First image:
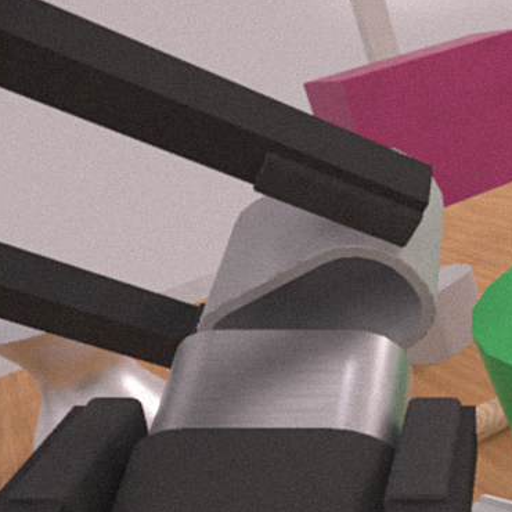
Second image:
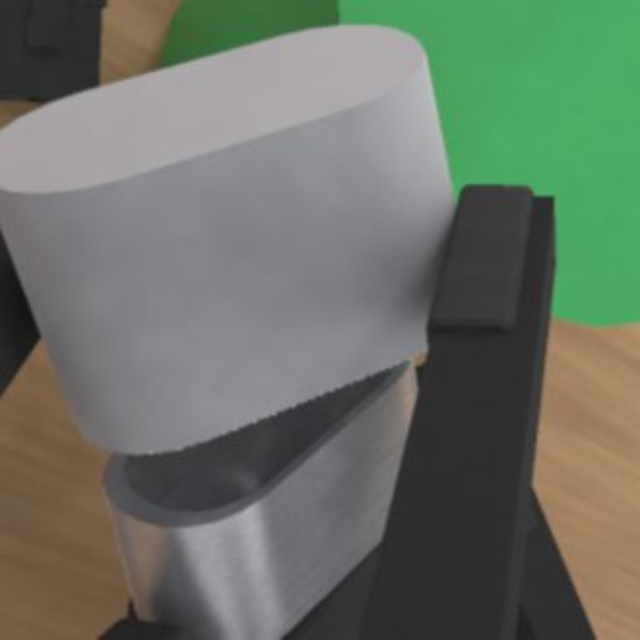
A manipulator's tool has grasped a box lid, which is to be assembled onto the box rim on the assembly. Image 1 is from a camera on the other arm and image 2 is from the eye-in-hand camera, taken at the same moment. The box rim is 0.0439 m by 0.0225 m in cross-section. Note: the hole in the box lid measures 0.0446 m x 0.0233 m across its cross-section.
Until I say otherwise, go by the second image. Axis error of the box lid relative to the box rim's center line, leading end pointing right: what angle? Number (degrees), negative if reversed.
4.8
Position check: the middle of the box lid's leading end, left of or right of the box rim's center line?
Right
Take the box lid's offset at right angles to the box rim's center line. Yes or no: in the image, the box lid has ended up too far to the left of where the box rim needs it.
No
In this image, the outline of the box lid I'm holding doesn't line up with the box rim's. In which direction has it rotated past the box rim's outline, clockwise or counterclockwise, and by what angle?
Clockwise, 30.3°.
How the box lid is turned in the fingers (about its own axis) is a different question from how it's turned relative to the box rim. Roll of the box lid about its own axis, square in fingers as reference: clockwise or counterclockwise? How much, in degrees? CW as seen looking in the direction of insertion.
Counterclockwise, 30.0°
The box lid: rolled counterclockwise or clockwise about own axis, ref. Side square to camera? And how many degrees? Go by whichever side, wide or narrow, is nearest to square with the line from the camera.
Counterclockwise, 7.0°
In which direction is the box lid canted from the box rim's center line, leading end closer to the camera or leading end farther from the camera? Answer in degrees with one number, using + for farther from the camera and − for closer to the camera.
-3.1
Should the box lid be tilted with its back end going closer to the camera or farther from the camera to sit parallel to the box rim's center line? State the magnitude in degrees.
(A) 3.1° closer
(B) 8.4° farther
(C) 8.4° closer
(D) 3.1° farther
A
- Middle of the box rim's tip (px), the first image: (296, 369)
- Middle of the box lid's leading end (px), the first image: (314, 328)
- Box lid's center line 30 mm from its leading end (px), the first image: (335, 235)
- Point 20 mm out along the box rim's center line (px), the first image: (313, 293)
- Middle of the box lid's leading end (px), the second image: (279, 342)
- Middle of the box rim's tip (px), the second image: (267, 406)
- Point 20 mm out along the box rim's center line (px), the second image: (244, 275)
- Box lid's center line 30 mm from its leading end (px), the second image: (220, 129)
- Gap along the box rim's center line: 9 mm
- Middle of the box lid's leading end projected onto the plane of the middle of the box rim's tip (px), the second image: (289, 399)
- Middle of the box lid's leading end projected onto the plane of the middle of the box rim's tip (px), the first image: (307, 364)
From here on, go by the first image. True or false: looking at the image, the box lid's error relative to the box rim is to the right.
True
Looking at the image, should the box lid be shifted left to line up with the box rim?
Yes
